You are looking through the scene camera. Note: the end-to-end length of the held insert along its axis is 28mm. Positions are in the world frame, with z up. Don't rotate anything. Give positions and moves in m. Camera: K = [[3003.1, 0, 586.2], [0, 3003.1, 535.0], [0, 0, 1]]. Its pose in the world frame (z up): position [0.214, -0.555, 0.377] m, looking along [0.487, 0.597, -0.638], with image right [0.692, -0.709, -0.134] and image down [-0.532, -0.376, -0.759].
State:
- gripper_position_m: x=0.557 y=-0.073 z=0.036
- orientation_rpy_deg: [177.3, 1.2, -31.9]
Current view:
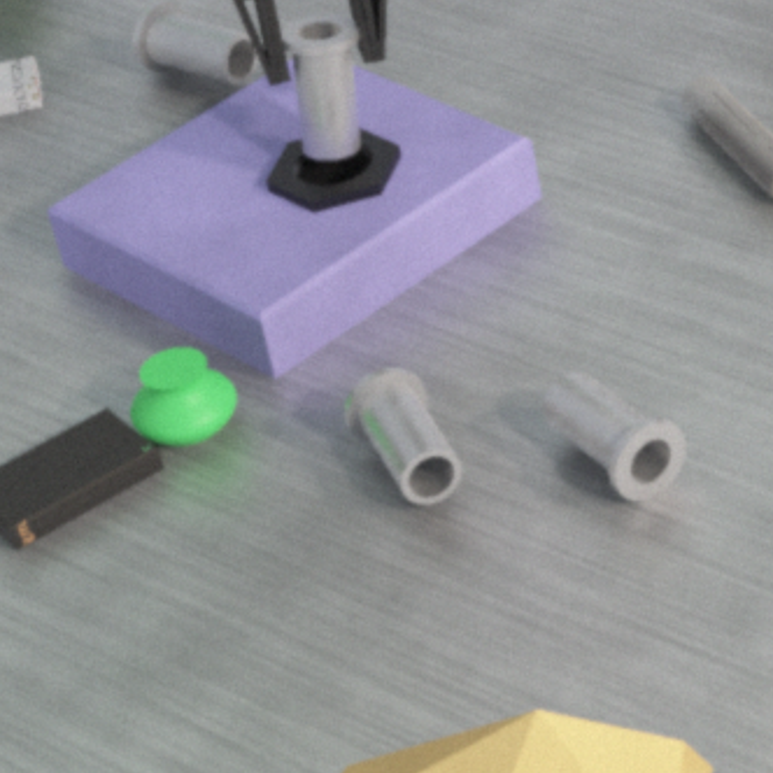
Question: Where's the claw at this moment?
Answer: x=0.557 y=-0.073 z=0.036
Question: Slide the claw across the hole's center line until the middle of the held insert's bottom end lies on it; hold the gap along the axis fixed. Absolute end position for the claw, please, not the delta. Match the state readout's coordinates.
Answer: x=0.556 y=-0.074 z=0.036
